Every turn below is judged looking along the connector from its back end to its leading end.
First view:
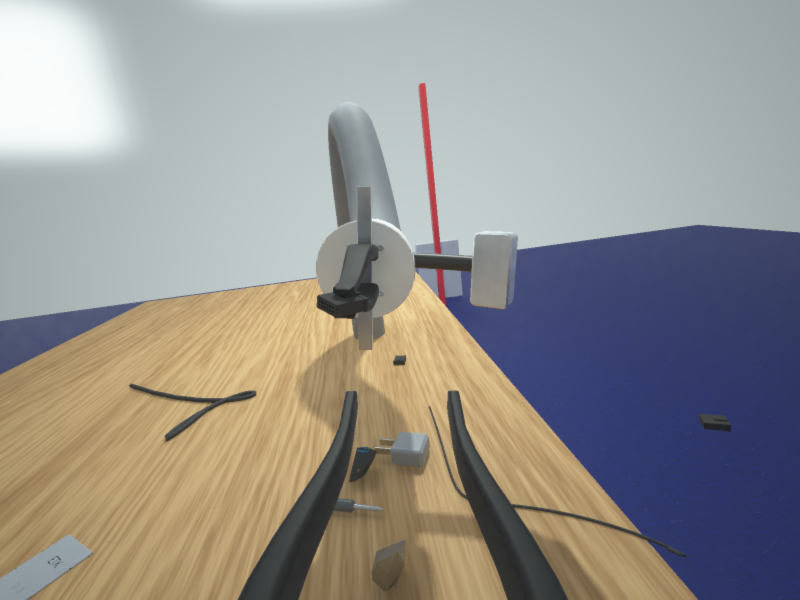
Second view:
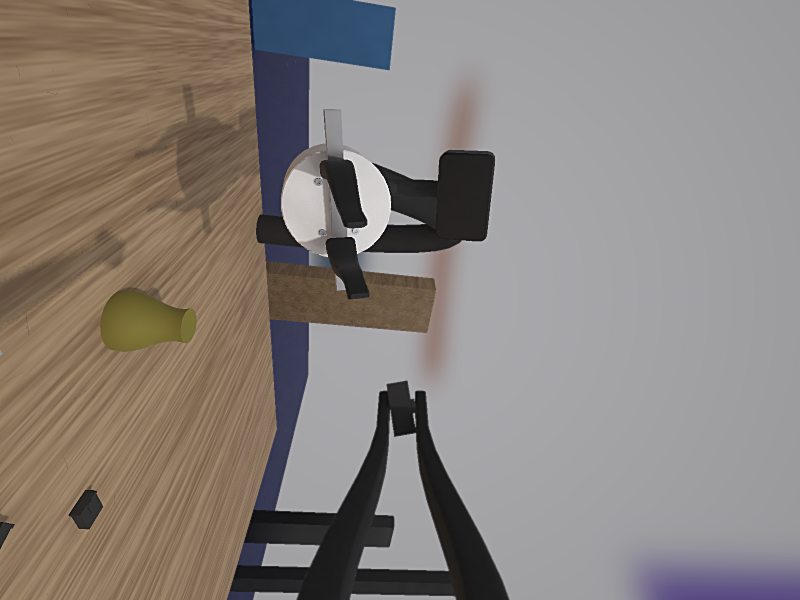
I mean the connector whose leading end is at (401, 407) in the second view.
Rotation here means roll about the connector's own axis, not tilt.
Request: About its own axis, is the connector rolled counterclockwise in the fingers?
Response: Yes
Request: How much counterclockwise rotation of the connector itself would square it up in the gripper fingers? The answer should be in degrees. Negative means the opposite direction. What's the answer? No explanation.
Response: -9.2
